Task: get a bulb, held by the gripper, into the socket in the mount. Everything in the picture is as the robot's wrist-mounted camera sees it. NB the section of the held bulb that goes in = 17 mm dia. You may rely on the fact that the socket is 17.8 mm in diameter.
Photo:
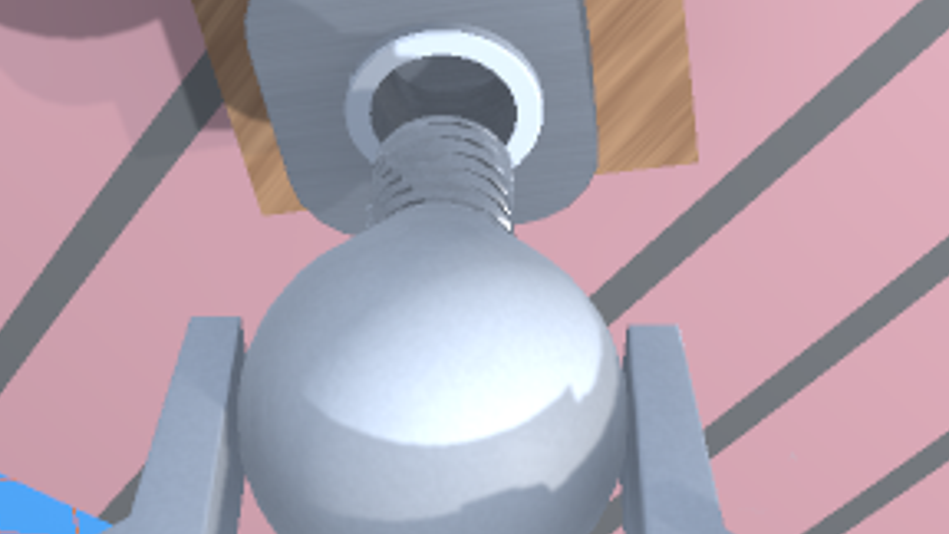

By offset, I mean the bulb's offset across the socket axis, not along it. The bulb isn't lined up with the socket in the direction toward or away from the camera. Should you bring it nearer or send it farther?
Nearer
